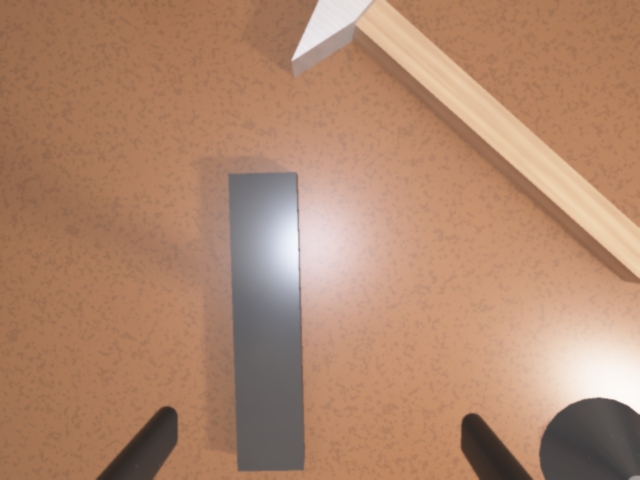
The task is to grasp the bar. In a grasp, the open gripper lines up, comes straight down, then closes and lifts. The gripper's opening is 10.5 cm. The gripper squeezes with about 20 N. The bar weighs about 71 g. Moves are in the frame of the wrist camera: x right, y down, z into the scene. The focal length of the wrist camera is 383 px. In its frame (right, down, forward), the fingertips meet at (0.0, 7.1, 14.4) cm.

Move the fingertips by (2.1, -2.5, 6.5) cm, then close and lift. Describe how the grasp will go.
A finger hits the bar on the way in.
